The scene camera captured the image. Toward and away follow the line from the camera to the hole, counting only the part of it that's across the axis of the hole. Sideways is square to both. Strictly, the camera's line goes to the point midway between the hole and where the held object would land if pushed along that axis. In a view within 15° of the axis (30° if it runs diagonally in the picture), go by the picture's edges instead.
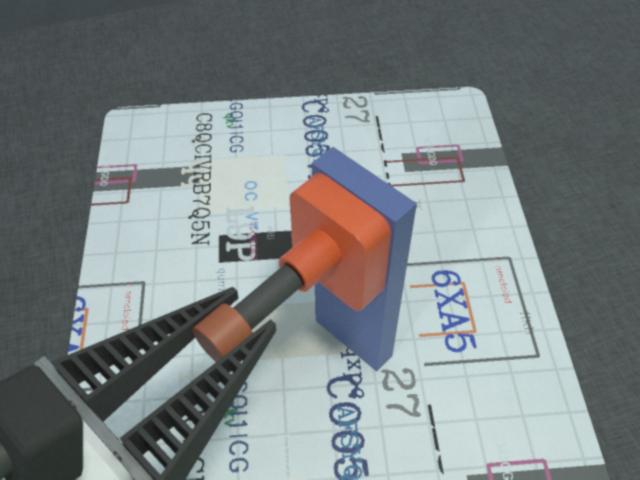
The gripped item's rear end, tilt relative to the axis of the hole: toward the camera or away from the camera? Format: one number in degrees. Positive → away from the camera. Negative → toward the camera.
+0.3
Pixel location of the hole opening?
(292, 275)
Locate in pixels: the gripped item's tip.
(291, 276)
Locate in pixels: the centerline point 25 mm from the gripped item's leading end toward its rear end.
(257, 306)
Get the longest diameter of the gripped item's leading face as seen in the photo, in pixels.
28
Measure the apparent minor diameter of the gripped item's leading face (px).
10
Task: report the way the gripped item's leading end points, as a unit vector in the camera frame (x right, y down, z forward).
[0.69, -0.59, 0.42]
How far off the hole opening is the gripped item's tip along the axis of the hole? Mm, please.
1 mm
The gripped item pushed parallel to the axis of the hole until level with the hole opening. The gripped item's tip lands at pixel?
(292, 275)
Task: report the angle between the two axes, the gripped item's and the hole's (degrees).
0.5
